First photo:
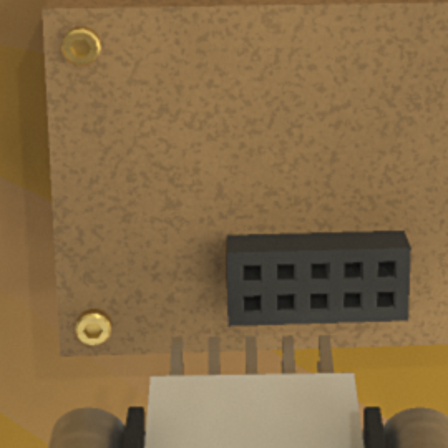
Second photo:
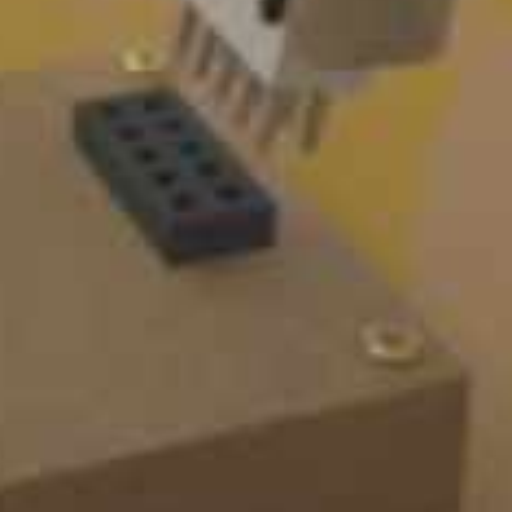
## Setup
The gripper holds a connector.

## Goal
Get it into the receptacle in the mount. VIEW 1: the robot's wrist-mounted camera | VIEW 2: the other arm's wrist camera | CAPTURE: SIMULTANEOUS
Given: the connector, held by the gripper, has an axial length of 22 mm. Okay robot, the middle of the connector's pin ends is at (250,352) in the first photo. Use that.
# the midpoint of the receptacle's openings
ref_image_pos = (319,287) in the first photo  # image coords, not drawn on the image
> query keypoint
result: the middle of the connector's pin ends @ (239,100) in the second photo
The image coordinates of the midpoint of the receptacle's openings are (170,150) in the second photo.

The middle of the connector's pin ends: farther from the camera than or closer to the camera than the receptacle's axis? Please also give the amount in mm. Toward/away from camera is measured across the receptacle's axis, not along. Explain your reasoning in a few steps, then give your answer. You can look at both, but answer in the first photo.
The first photo: leading end at (250,352), receptacle at (319,287)
The second photo: leading end at (239,100), receptacle at (170,150)
Let g be the gap along the axis, d the offset away from the first photo's camera, and s the offset to the right in the first photo
s ≈ -11.1 mm
In the first photo it looks 6.7 mm out along the axis: 0.54 g + 0.84 d + 0.06 s = 6.7
In the second photo it looks 5.3 mm out along the axis: 0.87 g + 0.26 d + 0.43 s = 5.3
Solving: g = 11.1 mm, d = 1.6 mm
So: 1.6 mm farther
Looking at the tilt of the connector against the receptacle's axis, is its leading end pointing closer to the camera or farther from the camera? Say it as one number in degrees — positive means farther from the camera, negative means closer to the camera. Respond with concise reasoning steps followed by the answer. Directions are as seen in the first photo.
If it were straight, the connector would be seen about 36° from end-on
It's seen about 50° from end-on
Its rear end leans 50 - 36 = 14° farther from the camera, so its leading end points closer to the camera
So: -14
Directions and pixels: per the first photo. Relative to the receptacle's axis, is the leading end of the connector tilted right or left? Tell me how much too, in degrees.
3° right
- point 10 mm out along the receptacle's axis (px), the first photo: (327,327)
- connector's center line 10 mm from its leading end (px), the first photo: (252,416)
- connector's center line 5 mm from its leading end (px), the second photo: (252,56)
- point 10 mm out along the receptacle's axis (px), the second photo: (171,68)
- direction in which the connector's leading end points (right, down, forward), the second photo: [-0.23, 0.93, 0.27]
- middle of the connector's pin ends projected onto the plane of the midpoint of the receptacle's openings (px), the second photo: (236,195)
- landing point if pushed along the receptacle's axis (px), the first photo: (247,306)
